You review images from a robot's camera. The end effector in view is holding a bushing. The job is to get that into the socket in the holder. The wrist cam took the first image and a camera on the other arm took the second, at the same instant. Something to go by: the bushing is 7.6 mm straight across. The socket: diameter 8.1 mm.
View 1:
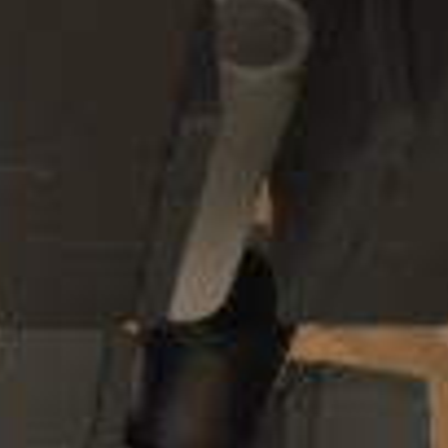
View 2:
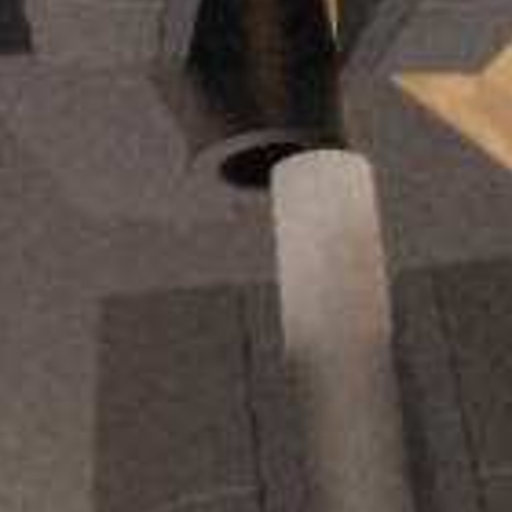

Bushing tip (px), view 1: [181, 278]
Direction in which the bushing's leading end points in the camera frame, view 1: [-0.02, 0.44, 0.90]
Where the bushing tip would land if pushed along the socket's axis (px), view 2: [319, 163]
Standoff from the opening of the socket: 0.7 mm
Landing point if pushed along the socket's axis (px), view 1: [180, 283]
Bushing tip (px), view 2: [320, 172]
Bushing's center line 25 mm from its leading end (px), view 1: [237, 81]
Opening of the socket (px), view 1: [227, 283]
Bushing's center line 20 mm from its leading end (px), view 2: [348, 428]
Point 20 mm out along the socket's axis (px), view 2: [302, 420]
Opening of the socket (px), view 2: [271, 168]
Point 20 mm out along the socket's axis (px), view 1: [268, 136]
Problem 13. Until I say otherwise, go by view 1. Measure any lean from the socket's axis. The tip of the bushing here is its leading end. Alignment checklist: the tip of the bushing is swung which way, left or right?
left
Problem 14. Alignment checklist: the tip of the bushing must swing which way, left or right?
right
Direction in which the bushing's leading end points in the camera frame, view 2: [0.00, -0.88, 0.48]
